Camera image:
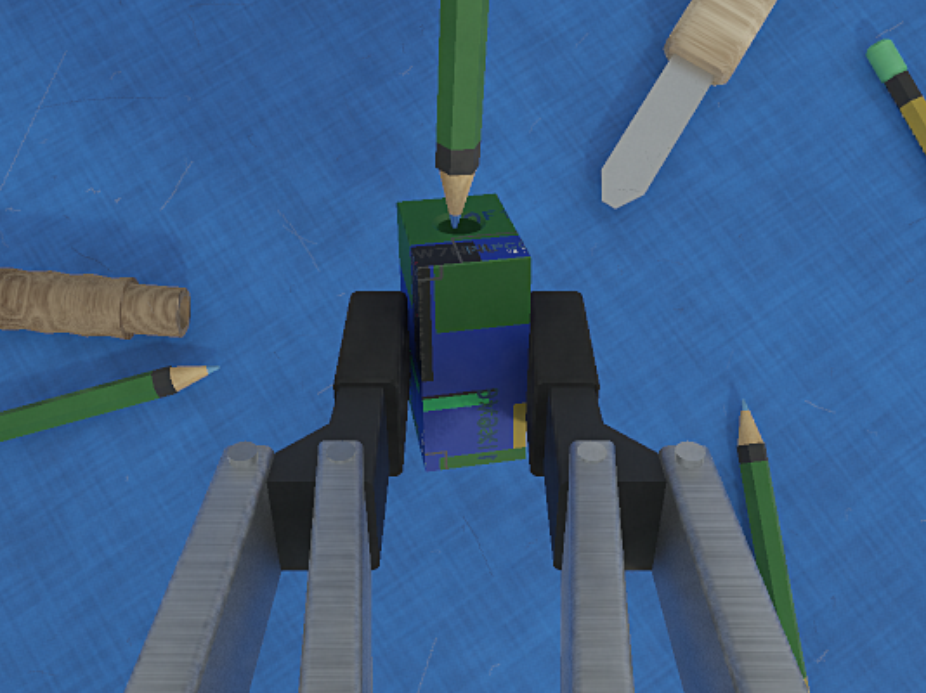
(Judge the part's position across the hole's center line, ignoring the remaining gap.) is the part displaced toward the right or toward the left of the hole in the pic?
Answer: toward the left
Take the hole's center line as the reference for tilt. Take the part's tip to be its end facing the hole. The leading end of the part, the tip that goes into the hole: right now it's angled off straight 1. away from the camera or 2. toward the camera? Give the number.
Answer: 1
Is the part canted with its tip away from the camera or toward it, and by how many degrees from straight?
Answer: Tip away from the camera, 4°
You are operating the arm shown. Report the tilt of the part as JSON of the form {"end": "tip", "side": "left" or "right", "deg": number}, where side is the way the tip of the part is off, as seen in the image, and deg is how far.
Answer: {"end": "tip", "side": "left", "deg": 3}
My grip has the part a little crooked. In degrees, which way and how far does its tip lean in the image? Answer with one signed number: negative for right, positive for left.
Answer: 3°
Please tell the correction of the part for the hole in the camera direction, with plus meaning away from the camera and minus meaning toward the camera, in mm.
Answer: +6.2 mm
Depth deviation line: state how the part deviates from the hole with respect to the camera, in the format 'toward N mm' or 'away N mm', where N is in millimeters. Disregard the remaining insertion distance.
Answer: toward 6.2 mm
